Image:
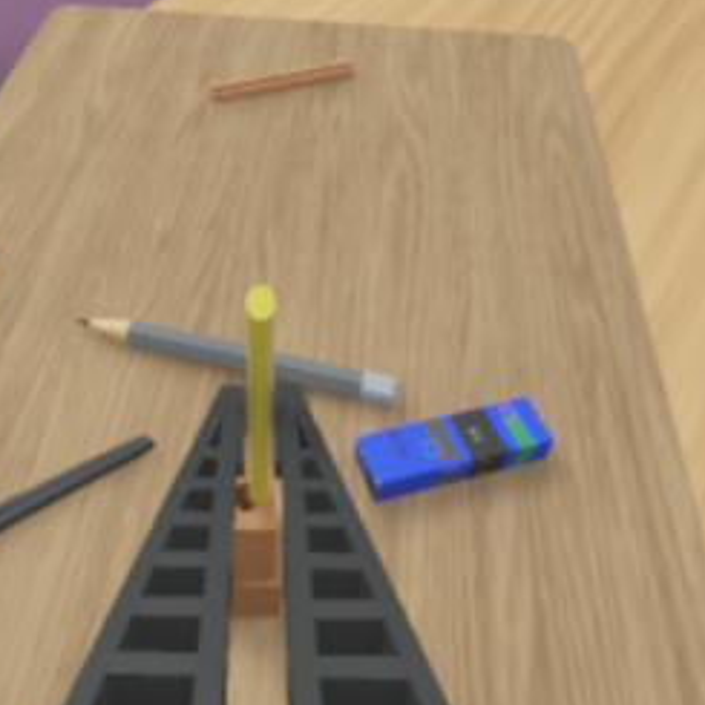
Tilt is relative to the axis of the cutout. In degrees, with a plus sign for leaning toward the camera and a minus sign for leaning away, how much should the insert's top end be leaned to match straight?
-2°
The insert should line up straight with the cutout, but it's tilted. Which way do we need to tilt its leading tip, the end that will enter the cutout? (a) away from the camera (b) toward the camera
b
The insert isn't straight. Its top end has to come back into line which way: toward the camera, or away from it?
away
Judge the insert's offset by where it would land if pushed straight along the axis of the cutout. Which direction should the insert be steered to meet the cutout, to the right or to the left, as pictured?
It should be steered to the left.
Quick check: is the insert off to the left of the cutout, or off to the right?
It's off to the right.
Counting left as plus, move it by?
3 mm
